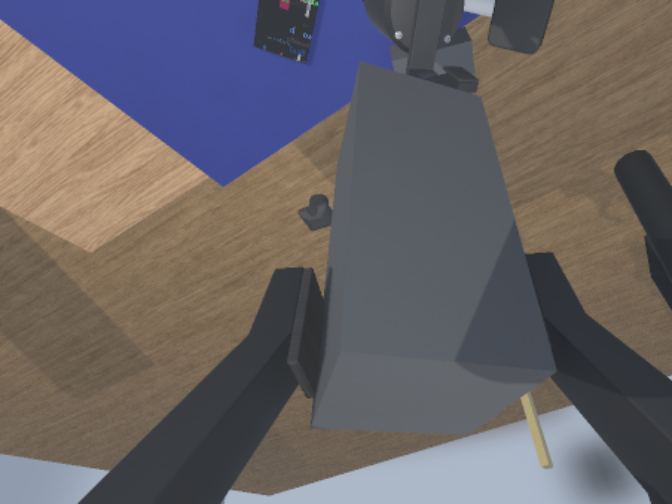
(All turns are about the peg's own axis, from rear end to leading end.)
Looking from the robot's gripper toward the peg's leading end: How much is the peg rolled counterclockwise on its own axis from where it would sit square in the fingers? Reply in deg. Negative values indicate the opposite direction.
-20

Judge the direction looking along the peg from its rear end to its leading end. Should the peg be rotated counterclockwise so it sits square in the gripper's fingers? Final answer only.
yes

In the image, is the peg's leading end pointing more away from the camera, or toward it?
away

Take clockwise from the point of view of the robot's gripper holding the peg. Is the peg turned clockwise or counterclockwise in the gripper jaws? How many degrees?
clockwise, 20°
